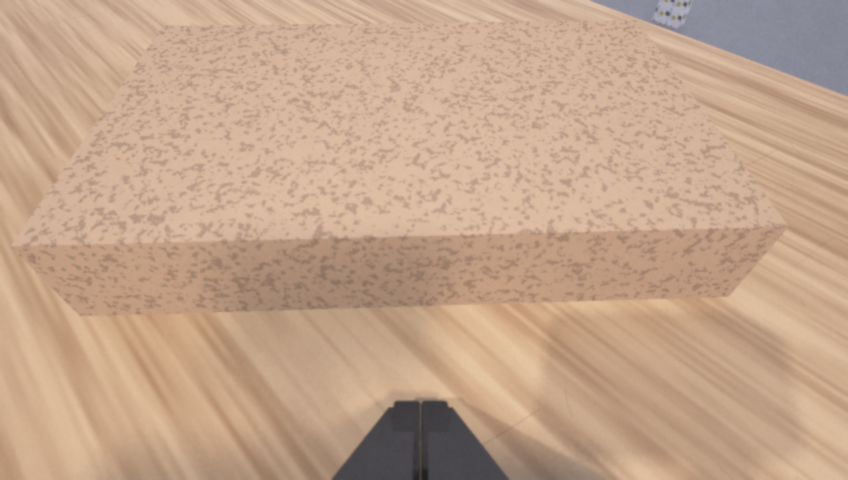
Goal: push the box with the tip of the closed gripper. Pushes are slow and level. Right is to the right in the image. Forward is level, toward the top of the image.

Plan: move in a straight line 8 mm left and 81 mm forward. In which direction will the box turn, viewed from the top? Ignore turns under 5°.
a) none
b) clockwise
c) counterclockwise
a
